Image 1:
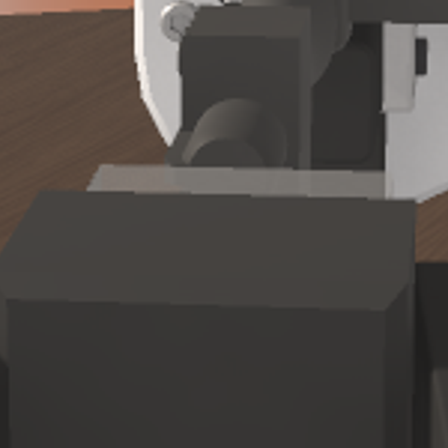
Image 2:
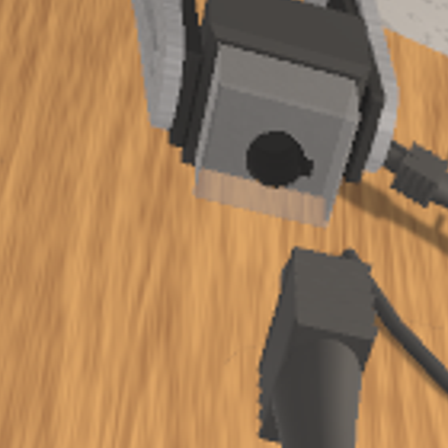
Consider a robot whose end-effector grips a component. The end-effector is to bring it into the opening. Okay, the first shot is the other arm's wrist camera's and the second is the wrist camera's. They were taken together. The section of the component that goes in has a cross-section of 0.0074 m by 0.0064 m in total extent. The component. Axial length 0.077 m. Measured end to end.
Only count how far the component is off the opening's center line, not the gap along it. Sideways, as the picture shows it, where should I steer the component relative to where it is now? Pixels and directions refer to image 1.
Further right

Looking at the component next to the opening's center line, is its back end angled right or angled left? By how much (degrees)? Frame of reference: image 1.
0.3° right

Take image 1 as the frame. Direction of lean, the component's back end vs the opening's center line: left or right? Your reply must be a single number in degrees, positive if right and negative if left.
0.3

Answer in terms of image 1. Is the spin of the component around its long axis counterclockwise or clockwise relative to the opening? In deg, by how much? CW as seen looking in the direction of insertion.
0.0°

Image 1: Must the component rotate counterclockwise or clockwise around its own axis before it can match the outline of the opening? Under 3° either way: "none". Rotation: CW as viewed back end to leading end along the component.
none

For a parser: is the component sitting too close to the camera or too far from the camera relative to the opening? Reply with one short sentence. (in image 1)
It is too far from the camera.

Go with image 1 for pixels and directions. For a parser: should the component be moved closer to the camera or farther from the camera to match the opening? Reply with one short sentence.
It should be moved closer to the camera.

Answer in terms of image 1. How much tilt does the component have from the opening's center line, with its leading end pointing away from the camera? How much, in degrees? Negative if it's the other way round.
-1.0

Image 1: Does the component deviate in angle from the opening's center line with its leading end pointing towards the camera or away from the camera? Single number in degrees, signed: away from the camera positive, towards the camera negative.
-1.0
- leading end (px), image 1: (227,177)
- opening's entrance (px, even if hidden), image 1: (247,287)
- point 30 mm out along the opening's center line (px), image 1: (290,141)
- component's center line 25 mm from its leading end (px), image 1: (262,87)
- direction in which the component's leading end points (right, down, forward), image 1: [-0.09, 0.19, -0.98]
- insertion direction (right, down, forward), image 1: [-0.09, 0.21, -0.97]
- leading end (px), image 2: (310,272)
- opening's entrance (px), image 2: (275,160)
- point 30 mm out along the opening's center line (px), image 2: (280,312)
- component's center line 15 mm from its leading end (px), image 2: (315,360)
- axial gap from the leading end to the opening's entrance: 21.4 mm
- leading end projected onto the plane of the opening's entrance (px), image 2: (304,167)
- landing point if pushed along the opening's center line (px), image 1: (186,286)

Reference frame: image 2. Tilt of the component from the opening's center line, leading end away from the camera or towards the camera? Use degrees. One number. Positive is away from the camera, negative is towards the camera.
-1.0

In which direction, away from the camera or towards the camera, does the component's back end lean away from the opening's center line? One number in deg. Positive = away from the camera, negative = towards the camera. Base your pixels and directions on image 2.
1.0
